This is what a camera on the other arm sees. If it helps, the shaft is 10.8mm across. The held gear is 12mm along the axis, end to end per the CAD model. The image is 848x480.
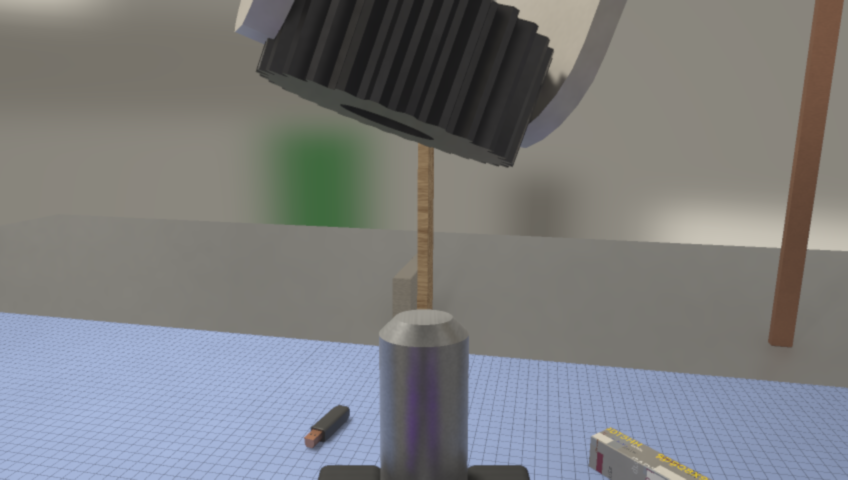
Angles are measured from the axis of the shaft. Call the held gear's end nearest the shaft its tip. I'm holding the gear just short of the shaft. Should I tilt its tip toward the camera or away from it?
Away from the camera.

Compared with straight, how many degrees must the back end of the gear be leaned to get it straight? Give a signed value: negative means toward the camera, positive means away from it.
-2°

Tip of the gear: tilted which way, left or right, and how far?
20° to the left

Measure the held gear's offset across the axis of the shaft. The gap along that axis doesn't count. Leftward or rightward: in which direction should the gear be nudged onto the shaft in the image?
Rightward

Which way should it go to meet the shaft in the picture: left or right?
Right

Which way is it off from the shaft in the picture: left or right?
Left

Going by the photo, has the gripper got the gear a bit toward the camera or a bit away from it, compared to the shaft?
A bit toward the camera, 1 mm.
